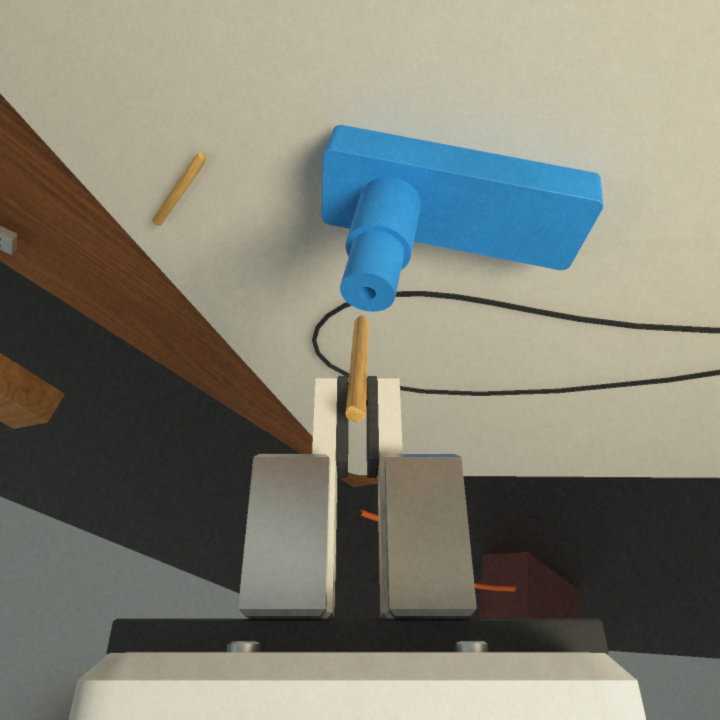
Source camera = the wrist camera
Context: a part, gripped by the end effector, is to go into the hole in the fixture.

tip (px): x=361, y=320
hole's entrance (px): x=367, y=293
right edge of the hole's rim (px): x=375, y=295
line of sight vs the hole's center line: 48.5 degrees
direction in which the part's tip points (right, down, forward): [0.03, -0.50, 0.87]
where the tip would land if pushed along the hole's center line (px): x=368, y=293
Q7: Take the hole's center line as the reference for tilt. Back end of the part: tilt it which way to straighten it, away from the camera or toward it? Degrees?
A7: Away from the camera, 26.0°
